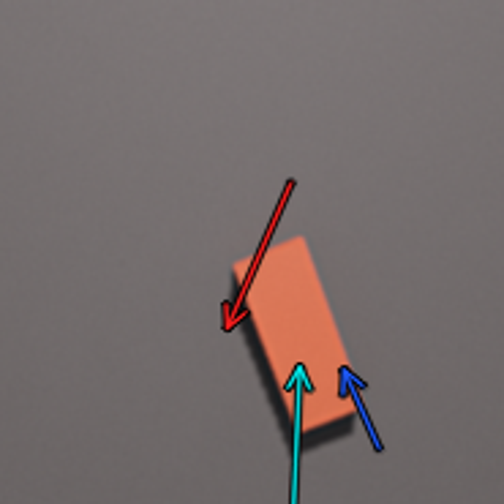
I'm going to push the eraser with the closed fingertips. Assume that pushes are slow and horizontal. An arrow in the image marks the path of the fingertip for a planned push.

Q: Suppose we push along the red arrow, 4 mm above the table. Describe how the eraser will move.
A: It slides, and turns counterclockwise by about 40° (seen from above).
